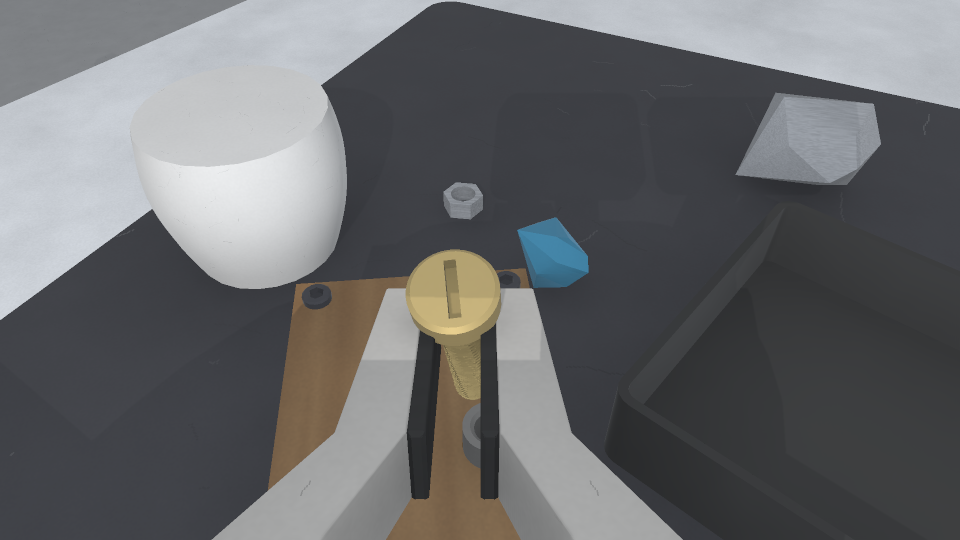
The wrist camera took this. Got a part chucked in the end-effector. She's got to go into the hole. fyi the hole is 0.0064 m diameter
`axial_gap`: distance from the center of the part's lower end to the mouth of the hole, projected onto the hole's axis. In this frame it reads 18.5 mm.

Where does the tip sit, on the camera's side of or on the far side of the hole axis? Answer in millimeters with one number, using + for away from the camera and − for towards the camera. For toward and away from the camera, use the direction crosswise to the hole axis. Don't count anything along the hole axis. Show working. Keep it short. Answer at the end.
Tip at [473, 383], hole at [491, 425]
Gap along the axis ≈ 18.5 mm
Pushed straight in, it lands at [473, 443]
Its miss has a component of 18.0 px towards the camera
Scale that way ≈ 4.72 px/mm
Offset = 18.0 / 4.72 = 3.8 mm
Answer: -3.8
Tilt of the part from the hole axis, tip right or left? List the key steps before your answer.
Tip at [473, 383]
30 mm back along its center line: [455, 304]
If it were straight, that would be at [471, 248]
The difference has a component of 14.1 px left
At about 7.77 px/mm, that's 14.1 / 7.77 = 1.8 mm
Its top leans asin(1.8 / 30) = 3° that way, so its tip points right
Answer: Right
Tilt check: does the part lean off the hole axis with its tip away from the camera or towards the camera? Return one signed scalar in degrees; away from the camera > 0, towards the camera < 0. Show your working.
Tip at [473, 383]
30 mm back along its center line: [455, 304]
If it were straight, that would be at [471, 248]
The difference has a component of 48.6 px towards the camera
At about 5.47 px/mm, that's 48.6 / 5.47 = 8.9 mm
Its top leans asin(8.9 / 30) = 17° that way, so its tip points away from the camera
Answer: 17
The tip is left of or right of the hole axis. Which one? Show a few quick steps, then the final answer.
Tip at [473, 383], hole at [491, 425]
Gap along the axis ≈ 18.5 mm
Pushed straight in, it lands at [473, 443]
Its miss has a component of 17.2 px left
Scale that way ≈ 5.39 px/mm
Offset = 17.2 / 5.39 = 3.2 mm
Answer: Left
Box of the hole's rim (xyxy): [474, 411, 508, 440]
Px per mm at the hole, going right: 5.3
